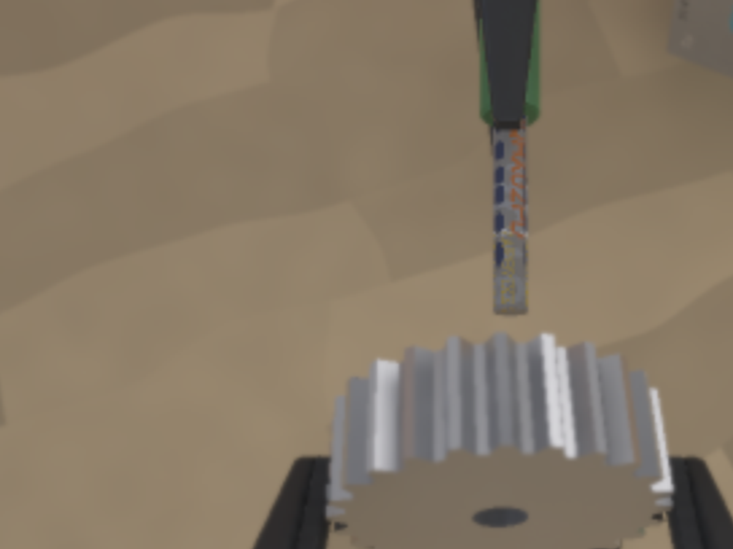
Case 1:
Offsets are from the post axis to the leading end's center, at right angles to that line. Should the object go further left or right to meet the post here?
right

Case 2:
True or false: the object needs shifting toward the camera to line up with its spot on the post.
False

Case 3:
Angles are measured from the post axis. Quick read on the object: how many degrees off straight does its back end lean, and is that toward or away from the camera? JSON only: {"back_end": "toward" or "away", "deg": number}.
{"back_end": "toward", "deg": 21.1}

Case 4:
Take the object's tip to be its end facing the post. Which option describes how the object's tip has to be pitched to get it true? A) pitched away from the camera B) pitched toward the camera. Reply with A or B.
B

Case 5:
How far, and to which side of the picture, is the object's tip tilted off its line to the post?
2.6° to the left

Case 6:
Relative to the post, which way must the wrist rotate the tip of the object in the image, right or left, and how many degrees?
Right, 2.6 degrees

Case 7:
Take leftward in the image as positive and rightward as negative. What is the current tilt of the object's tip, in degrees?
2.6°
